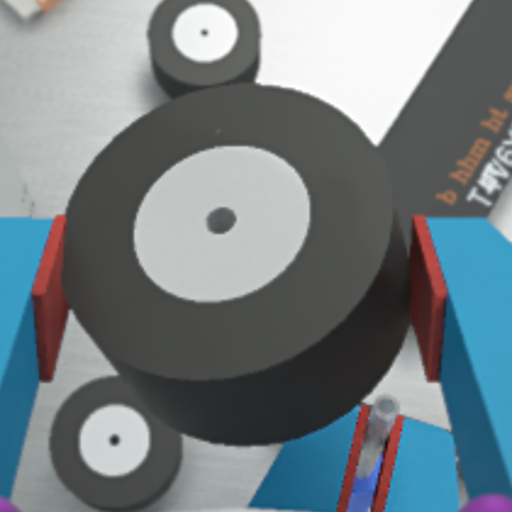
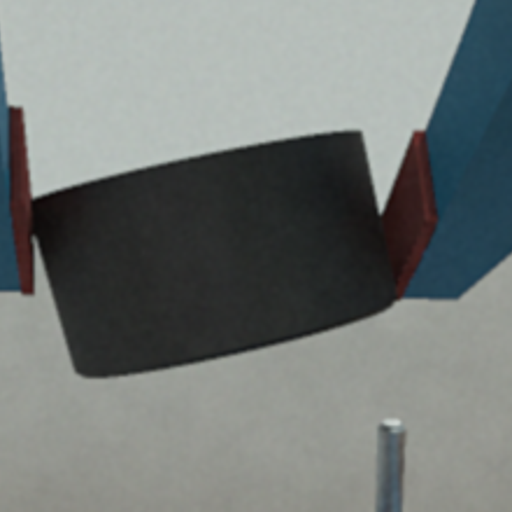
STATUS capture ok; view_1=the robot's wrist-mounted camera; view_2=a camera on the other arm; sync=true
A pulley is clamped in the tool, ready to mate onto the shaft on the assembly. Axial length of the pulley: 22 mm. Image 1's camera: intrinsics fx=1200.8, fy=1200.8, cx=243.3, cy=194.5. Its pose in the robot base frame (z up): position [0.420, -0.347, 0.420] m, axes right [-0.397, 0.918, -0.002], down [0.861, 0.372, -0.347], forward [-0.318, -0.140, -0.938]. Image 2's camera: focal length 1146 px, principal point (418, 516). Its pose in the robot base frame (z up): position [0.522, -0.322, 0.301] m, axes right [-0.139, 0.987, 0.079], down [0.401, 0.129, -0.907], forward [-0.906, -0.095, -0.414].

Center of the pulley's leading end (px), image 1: (260, 302)
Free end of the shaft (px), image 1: (386, 406)
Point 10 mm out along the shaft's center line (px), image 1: (392, 392)
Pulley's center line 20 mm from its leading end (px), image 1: (224, 228)
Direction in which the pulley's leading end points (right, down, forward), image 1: [0.24, 0.54, 0.81]
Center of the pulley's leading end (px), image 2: (239, 338)
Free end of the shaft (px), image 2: (391, 422)
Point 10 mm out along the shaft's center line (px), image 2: (394, 347)
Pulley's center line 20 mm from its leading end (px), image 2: (201, 183)
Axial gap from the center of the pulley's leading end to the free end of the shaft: 8 mm
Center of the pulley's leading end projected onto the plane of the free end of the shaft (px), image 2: (241, 395)
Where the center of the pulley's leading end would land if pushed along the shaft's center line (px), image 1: (261, 316)
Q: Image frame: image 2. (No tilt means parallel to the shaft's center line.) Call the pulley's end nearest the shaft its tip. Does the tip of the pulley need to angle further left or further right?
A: Further left
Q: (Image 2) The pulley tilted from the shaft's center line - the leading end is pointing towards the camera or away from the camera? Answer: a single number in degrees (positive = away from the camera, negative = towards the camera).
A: -11
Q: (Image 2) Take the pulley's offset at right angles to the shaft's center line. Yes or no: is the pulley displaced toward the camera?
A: No
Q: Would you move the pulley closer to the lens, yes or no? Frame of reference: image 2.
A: Yes
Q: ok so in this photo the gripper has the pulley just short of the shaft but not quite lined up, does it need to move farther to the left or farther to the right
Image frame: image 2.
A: farther to the right
